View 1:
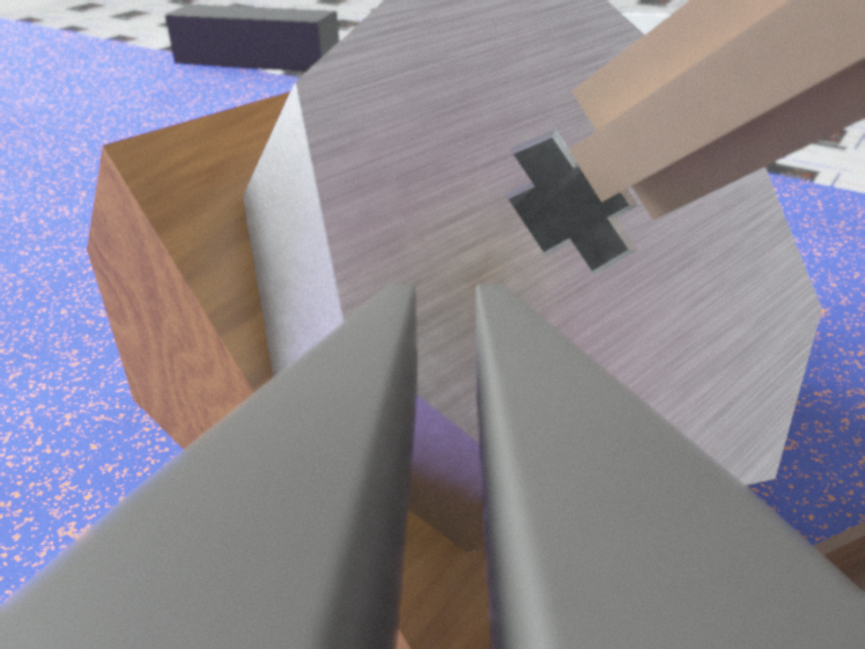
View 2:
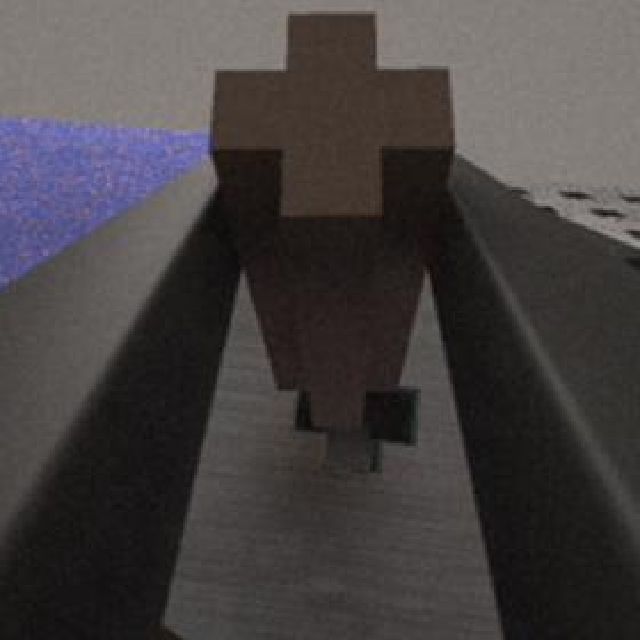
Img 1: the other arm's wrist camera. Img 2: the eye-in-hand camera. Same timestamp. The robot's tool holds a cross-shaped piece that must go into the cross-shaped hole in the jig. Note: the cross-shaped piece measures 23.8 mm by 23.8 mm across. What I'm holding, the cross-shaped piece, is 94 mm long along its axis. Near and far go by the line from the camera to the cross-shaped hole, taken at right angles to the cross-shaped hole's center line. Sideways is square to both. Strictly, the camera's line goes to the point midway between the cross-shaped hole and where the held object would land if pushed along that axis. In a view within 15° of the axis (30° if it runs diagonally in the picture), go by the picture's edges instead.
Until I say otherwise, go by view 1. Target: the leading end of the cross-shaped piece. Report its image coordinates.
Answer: [629, 144]

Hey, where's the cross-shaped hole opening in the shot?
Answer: [574, 199]

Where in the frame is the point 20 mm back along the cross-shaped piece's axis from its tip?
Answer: [728, 83]

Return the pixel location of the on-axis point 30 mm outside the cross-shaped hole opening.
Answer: [688, 101]

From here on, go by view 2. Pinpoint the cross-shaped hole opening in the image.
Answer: [355, 408]

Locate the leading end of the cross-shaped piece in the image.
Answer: [337, 367]

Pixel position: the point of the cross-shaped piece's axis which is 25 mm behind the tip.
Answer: [336, 328]

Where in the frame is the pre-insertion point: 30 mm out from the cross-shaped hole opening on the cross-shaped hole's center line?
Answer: [367, 351]

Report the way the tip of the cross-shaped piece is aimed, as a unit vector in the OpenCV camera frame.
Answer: [0.03, 0.46, 0.89]

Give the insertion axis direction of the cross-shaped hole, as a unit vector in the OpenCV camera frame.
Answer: [-0.04, 0.58, 0.81]

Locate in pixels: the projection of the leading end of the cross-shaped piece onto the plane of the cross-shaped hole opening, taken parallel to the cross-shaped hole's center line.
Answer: [332, 405]

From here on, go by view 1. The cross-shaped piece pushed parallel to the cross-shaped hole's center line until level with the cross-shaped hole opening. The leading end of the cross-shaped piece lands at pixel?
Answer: [556, 208]

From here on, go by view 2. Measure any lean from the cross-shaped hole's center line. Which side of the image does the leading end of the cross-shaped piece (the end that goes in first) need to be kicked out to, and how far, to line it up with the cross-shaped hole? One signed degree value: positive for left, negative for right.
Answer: 2°

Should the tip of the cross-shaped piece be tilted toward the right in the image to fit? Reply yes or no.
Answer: no

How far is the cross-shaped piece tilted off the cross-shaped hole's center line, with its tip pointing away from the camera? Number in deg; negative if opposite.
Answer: +8

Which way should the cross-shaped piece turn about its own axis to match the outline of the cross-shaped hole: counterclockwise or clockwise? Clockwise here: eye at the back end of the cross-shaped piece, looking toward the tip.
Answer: Clockwise

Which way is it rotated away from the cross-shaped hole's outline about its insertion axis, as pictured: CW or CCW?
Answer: CCW
